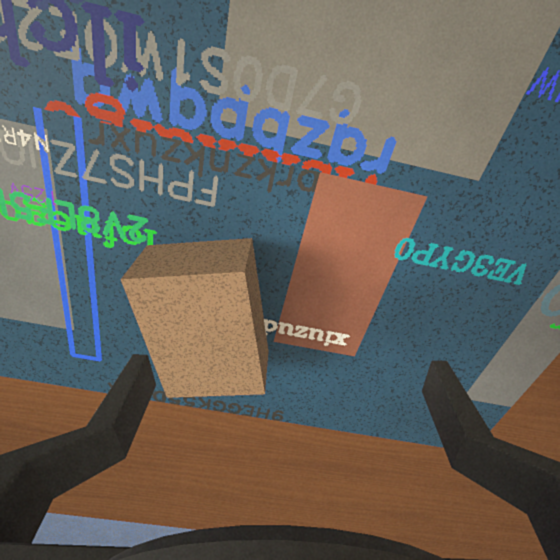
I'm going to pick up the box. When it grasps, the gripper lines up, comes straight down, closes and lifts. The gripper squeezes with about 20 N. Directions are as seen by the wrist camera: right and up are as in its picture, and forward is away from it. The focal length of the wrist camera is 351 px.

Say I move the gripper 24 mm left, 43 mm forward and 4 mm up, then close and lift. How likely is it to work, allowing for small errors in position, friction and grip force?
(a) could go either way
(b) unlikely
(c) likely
c

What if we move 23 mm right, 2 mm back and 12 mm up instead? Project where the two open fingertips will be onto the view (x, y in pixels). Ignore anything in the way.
[228, 332] and [508, 338]

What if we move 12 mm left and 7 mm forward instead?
[123, 365] and [379, 370]

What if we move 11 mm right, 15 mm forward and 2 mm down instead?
[201, 364] and [440, 369]

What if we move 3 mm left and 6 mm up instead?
[143, 351] and [417, 357]

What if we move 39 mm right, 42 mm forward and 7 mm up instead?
[282, 328] and [478, 332]

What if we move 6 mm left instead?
[133, 370] and [406, 376]

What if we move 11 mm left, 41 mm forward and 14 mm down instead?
[160, 379] and [356, 383]
